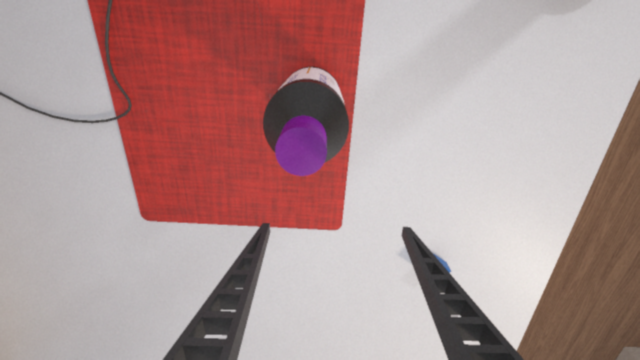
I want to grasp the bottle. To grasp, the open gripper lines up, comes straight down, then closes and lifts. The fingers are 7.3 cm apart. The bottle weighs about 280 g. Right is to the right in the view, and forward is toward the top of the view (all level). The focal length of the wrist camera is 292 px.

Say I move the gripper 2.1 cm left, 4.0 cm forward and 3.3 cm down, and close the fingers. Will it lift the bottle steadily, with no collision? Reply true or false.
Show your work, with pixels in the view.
Open fingertips: [239, 139] and [361, 142]
Their height above the table: 15.4 cm
Way in: clear.
The fingers overlap it by 1.8 cm from their tips.
Width at the pads: 2.7 cm
Once gripped, the pads press on it head-on.
Weight: about 280 g
Center of mass: [309, 111], 0.2 cm horizontally from the middle of where it's gripped
The pads can hold that.
Answer: true

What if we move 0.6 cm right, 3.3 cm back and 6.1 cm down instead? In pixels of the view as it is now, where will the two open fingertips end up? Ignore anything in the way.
[293, 217] and [385, 220]

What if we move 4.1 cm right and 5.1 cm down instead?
[339, 186] and [442, 189]

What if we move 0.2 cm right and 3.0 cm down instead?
[280, 201] and [393, 204]

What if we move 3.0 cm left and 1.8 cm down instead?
[226, 210] and [345, 213]
